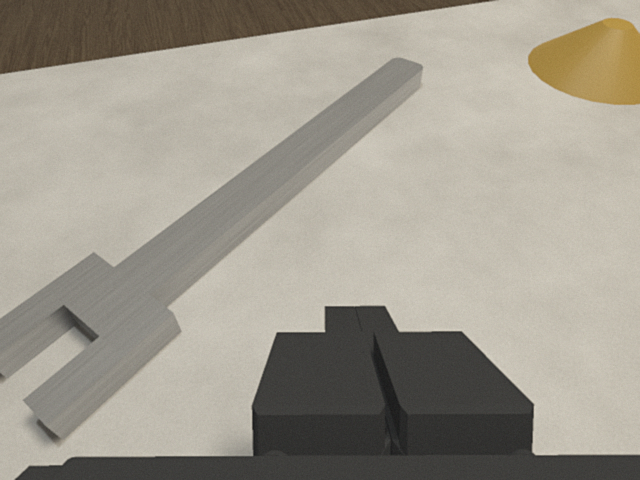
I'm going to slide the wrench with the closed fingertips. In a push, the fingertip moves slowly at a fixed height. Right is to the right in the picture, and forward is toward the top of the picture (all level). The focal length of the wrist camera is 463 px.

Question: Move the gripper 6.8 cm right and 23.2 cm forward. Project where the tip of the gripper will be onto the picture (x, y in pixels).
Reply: (438, 30)

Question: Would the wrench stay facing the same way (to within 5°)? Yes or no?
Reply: Yes
